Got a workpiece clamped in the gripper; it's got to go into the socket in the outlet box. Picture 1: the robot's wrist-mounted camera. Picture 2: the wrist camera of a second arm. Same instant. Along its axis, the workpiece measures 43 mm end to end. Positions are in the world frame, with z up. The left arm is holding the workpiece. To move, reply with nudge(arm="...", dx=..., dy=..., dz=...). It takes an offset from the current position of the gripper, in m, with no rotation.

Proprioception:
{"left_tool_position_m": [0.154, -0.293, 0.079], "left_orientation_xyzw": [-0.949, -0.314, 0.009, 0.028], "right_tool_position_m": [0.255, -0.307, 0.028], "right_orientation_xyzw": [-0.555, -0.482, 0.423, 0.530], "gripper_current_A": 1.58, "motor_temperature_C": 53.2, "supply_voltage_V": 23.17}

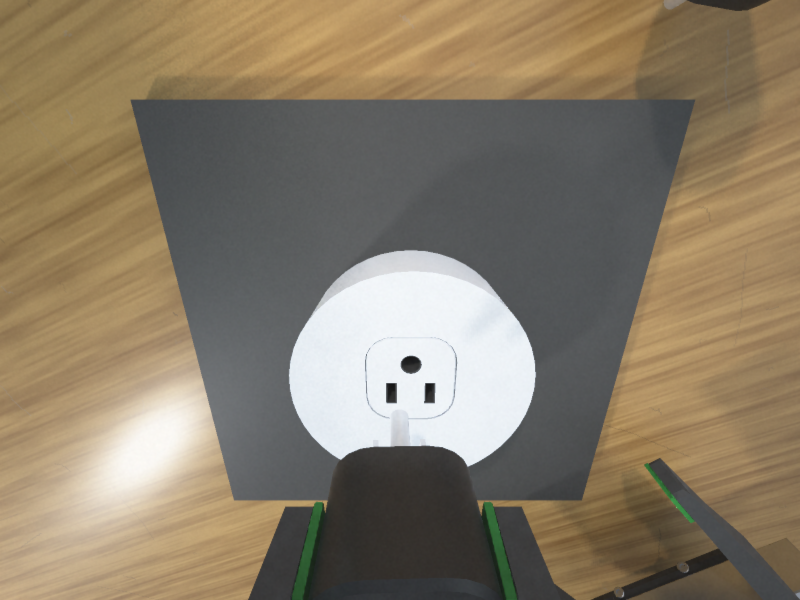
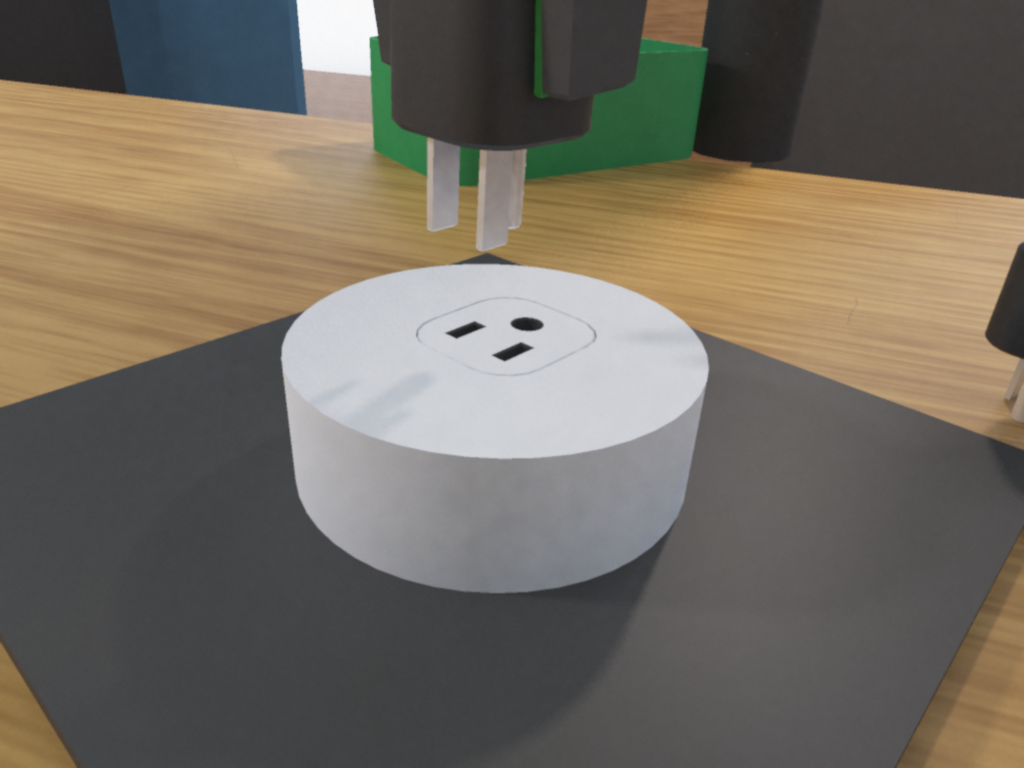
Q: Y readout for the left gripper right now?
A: -0.293
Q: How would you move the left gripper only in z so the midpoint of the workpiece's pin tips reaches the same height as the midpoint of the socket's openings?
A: nudge(arm="left", dx=0.000, dy=0.000, dz=-0.020)
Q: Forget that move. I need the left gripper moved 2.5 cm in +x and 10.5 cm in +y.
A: nudge(arm="left", dx=0.025, dy=0.105, dz=0.000)
